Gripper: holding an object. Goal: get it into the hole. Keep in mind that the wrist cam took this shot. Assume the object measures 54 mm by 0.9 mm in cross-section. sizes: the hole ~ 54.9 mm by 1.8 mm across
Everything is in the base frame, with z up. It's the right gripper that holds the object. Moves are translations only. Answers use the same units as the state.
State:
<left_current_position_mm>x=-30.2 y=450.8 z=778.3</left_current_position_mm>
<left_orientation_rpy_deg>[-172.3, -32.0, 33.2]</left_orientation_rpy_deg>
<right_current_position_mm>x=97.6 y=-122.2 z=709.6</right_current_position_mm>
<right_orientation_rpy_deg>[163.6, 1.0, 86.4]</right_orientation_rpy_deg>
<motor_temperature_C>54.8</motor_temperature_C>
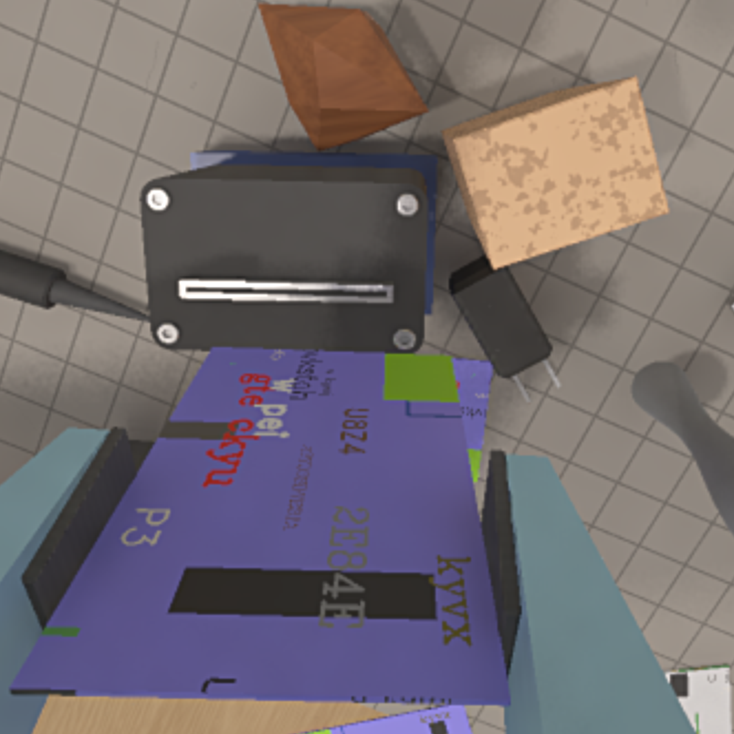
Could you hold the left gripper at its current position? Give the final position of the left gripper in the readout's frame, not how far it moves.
x=-30.2 y=450.8 z=778.3
